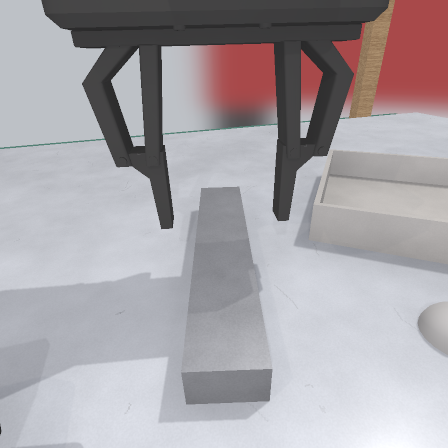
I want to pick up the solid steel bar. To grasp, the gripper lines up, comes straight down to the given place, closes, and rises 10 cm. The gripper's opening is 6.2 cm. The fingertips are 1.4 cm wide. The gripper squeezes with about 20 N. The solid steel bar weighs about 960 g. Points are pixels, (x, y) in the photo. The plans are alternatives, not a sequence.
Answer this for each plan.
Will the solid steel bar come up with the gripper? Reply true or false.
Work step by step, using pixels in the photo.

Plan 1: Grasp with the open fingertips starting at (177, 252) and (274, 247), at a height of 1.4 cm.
Way in: clear.
The fingers overlap it by 0.7 cm from their tips.
Width at the pads: 3.3 cm
Once gripped, the pads press on it head-on.
Weight: about 960 g
Center of mass: (222, 254), 0.0 cm horizontally from the middle of where it's gripped
The pads can hold that.
Answer: true

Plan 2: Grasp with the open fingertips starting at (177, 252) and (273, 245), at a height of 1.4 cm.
Way in: clear.
The fingers overlap it by 0.7 cm from their tips.
Width at the pads: 3.4 cm
Once gripped, the pads press on it head-on.
Weight: about 960 g
Center of mass: (222, 254), 0.2 cm horizontally from the middle of where it's gripped
The pads can hold that.
Answer: true

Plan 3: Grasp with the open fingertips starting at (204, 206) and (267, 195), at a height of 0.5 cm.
Way in: a finger hits the solid steel bar at (205, 192).
Answer: false

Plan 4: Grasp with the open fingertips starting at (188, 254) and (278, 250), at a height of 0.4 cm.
Way in: clear.
The fingers overlap it by 1.7 cm from their tips.
Width at the pads: 3.3 cm
Once gripped, the pads press on it head-on.
Weight: about 960 g
Center of mass: (222, 254), 1.2 cm horizontally from the middle of where it's gripped
The pads can hold that.
Answer: true

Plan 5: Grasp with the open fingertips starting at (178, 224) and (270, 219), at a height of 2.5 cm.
Way in: clear.
Between the pads: nothing. They close 0.4 cm short of it.
Answer: false

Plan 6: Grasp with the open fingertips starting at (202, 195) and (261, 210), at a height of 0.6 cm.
Way in: clear.
The fingers overlap it by 1.4 cm from their tips.
They meet a corner or a slope.
That's too steep for friction to hold.
Answer: false
